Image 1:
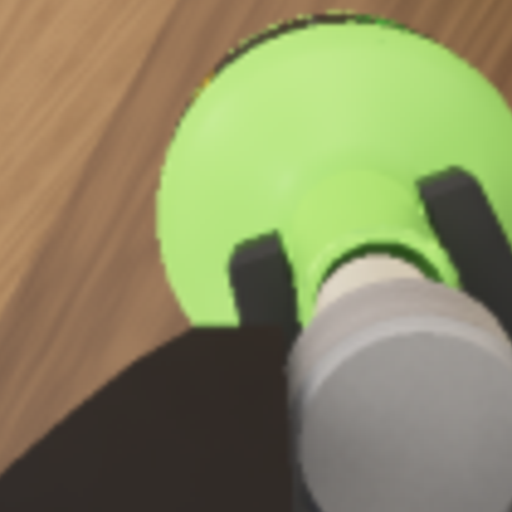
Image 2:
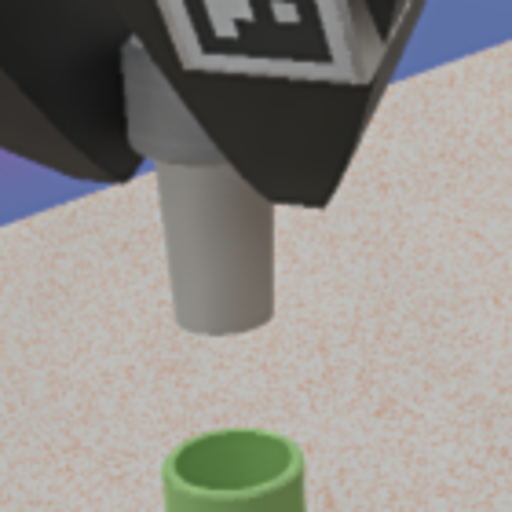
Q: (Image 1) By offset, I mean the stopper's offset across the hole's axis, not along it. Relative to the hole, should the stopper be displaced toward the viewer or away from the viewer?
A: Away from the viewer

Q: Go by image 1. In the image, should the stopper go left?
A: No

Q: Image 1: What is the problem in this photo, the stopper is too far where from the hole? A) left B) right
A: A
